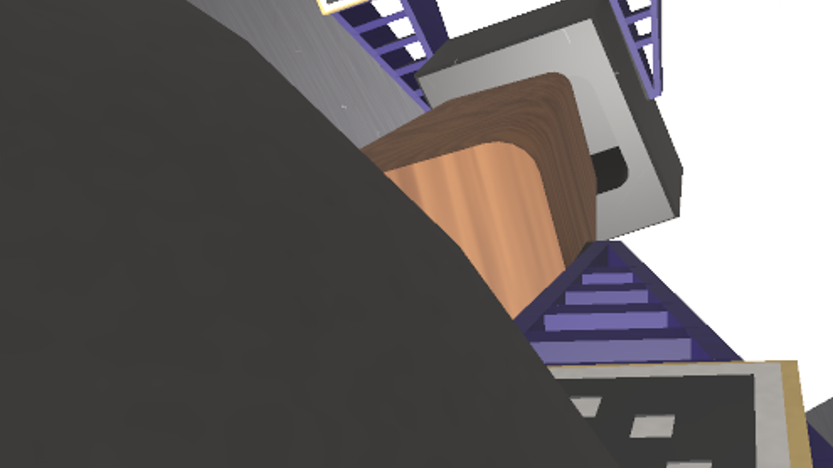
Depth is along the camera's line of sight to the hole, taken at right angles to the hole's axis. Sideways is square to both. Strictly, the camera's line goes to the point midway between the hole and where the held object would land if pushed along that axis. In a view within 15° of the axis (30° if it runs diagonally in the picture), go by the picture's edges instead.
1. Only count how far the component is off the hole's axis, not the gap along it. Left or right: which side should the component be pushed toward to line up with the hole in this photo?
right
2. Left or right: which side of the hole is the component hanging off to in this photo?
left
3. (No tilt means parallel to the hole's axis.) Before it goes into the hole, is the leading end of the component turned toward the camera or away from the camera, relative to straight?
away
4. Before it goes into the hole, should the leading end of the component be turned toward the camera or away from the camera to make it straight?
toward
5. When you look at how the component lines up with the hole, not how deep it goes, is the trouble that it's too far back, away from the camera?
No
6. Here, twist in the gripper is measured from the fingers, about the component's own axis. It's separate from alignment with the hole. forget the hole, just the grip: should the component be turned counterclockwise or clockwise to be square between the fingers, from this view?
clockwise
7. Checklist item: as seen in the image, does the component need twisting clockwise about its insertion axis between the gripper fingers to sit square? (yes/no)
Yes
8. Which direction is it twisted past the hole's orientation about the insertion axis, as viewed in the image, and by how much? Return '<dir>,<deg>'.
clockwise,6
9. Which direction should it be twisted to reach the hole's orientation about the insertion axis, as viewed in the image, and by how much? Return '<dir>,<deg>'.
counterclockwise,6
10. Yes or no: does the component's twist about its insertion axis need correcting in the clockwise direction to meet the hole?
No
